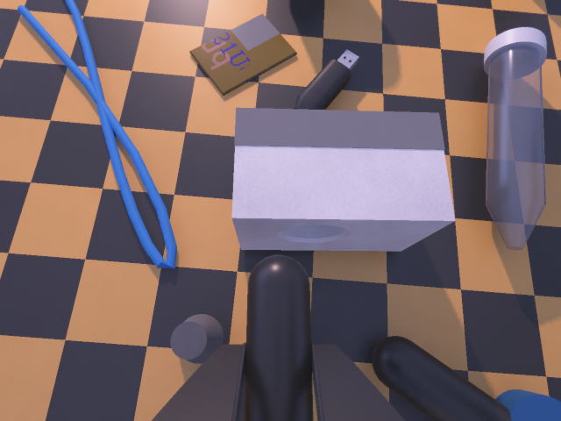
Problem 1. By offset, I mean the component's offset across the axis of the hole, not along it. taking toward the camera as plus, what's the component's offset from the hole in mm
+13.5 mm
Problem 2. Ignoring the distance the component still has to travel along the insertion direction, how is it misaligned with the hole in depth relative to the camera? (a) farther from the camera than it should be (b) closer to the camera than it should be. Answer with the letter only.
b
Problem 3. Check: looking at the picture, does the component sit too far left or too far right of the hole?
Too far left
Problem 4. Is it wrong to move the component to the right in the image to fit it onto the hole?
No
